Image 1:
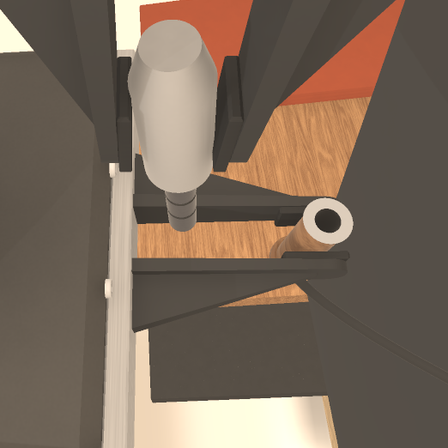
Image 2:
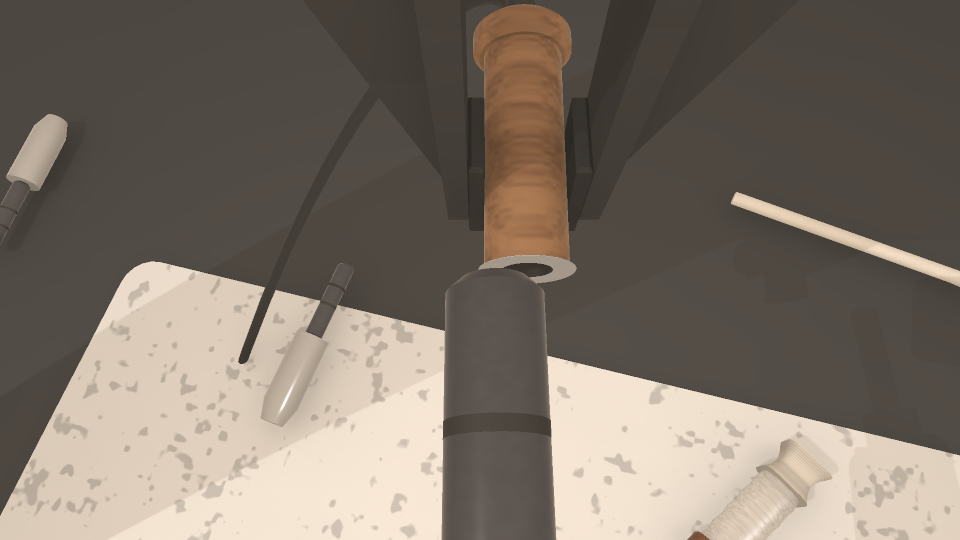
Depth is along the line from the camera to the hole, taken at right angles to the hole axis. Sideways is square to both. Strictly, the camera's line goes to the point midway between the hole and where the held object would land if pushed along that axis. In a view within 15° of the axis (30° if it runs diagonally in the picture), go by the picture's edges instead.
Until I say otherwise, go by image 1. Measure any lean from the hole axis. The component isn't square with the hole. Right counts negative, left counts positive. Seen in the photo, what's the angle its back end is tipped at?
5.4°

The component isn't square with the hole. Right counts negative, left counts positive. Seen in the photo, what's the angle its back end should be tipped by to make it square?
-5.4°

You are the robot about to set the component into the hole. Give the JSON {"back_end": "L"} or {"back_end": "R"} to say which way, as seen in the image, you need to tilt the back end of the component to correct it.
{"back_end": "R"}

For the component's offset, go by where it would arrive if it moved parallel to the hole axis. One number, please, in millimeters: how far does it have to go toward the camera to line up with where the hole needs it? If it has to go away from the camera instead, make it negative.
-24 mm

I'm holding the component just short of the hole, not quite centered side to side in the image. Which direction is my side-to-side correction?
Rightward.

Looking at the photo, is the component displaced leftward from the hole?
Yes

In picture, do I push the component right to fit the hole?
Yes
